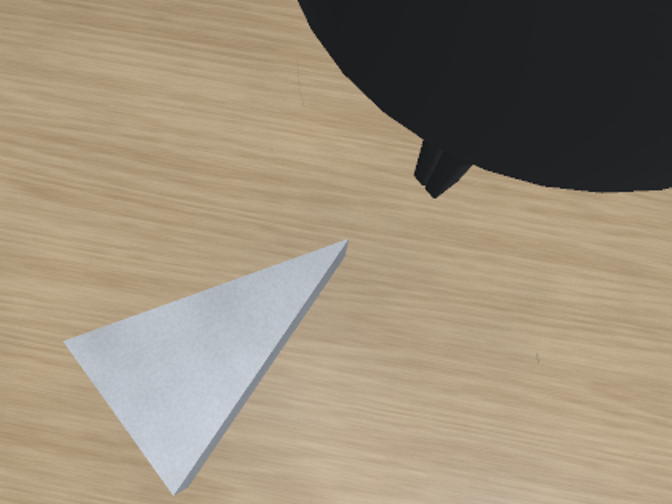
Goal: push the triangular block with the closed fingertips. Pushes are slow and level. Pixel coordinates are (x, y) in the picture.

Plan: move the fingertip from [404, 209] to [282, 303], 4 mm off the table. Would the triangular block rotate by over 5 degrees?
No
